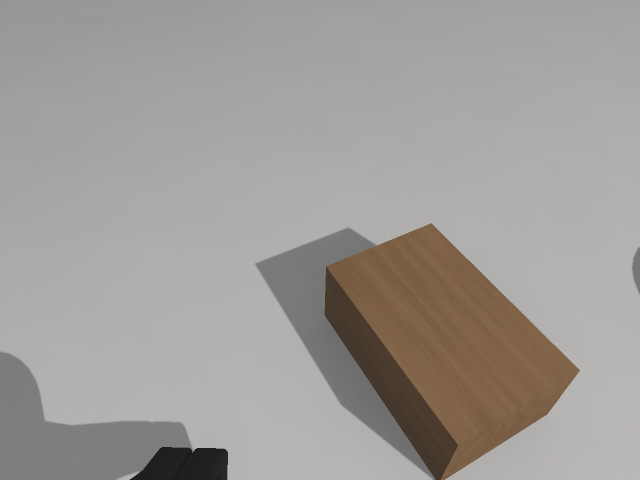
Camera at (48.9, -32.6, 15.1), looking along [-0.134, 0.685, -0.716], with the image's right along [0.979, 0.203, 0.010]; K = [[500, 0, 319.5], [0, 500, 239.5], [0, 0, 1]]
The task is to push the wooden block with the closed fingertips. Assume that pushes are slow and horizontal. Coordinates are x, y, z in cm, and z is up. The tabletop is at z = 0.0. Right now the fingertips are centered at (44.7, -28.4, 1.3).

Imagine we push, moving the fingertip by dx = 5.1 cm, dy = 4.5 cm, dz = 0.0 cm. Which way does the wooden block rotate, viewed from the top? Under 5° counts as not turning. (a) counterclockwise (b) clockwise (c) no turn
c

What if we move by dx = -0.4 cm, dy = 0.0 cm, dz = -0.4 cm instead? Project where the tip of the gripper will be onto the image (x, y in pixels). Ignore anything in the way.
(182, 468)
